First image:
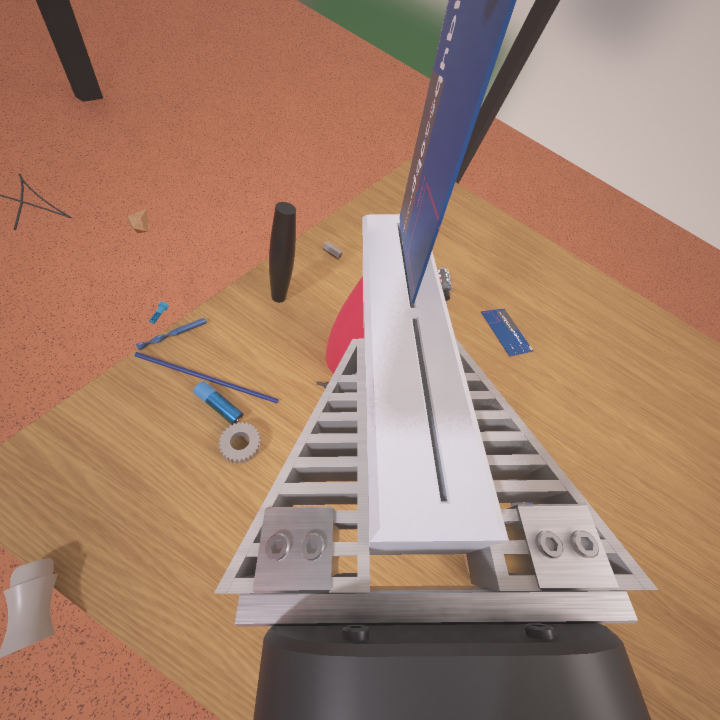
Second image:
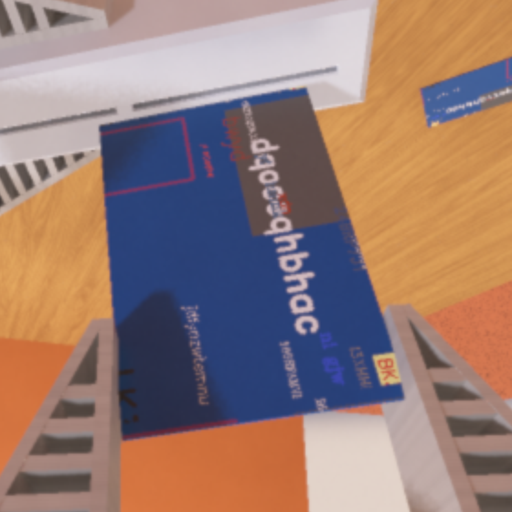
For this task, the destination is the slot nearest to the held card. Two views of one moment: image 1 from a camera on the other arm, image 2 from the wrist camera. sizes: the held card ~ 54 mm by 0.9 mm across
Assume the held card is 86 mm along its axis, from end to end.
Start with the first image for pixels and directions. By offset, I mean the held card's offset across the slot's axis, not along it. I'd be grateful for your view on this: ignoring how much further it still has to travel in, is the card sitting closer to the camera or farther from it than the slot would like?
closer
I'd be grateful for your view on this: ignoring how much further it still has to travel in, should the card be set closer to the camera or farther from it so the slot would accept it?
farther
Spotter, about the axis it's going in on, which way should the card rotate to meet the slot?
Counterclockwise
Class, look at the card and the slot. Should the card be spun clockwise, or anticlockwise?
anticlockwise
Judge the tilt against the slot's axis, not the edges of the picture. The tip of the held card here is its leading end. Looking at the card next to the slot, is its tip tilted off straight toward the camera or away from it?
Its tip is tilted off toward the camera.
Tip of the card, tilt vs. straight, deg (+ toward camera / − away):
4°
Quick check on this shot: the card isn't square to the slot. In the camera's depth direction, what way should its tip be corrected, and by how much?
Away from the camera, 4°
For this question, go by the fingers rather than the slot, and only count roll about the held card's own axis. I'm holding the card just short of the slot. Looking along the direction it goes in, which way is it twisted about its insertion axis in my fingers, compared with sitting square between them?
Counterclockwise
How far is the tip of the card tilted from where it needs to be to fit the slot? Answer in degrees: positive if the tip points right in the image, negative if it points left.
-7°
